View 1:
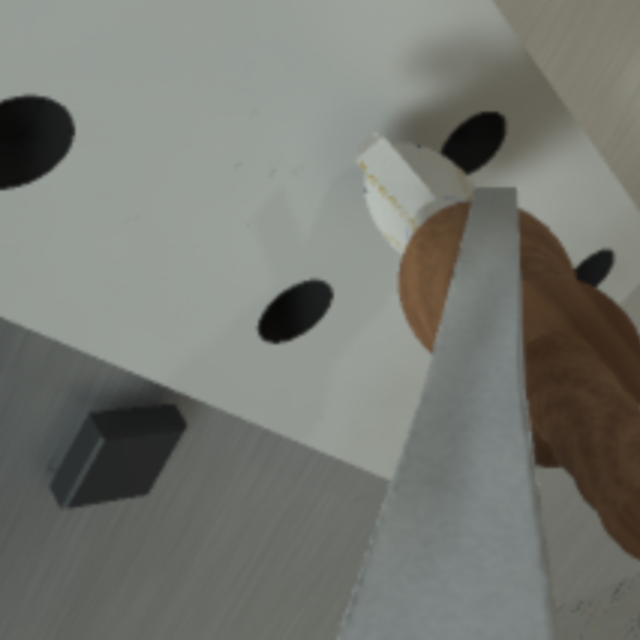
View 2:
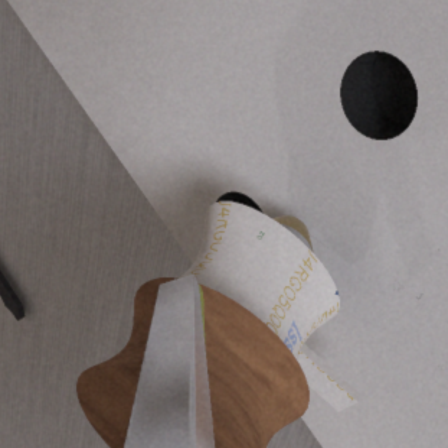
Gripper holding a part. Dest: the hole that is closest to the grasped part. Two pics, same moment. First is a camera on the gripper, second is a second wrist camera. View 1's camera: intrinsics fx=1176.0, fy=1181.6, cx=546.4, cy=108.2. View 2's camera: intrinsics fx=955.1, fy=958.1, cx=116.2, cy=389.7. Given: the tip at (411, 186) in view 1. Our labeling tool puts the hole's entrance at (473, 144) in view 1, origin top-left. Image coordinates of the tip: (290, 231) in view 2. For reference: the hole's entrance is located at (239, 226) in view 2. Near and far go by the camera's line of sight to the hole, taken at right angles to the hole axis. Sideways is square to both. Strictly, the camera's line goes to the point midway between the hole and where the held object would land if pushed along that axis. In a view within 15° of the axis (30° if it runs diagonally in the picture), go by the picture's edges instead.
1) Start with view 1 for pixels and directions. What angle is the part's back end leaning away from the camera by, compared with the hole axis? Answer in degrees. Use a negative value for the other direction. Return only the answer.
-21

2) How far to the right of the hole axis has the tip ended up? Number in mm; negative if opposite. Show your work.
Tip at (411, 186), hole at (473, 144)
Gap along the axis ≈ 2.8 mm
Pushed straight in, it lands at (402, 176)
Its miss has a component of 73.7 px to the left
Scale that way ≈ 6.06 px/mm
Offset = 73.7 / 6.06 = 12.2 mm
=> -12.2

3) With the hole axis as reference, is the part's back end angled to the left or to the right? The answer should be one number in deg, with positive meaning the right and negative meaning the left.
-1

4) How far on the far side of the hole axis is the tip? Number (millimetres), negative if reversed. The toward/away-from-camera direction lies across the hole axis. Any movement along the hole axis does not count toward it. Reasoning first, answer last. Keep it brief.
View 1: tip at (411, 186), hole at (473, 144)
View 2: tip at (290, 231), hole at (239, 226)
Let g be the gap along the axis, d the offset away from view 1's camera, and s the offset to the right in view 1
s ≈ -12.2 mm
In view 1 it looks -2.0 mm out along the axis: 0.82 g + 0.57 d + 0.02 s = -2.0
In view 2 it looks 5.1 mm across the axis (down is positive): -0.99 d + 0.17 s = 5.1
Solving: g = 2.9 mm, d = -7.2 mm
=> -7.2
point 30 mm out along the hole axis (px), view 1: (583, 260)
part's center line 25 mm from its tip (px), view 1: (470, 264)
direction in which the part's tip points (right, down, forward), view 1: [-0.44, -0.40, 0.81]
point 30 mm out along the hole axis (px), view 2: (133, 285)
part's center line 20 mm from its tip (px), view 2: (249, 302)
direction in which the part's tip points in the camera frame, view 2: [0.44, -0.69, 0.57]
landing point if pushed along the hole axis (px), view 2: (299, 226)
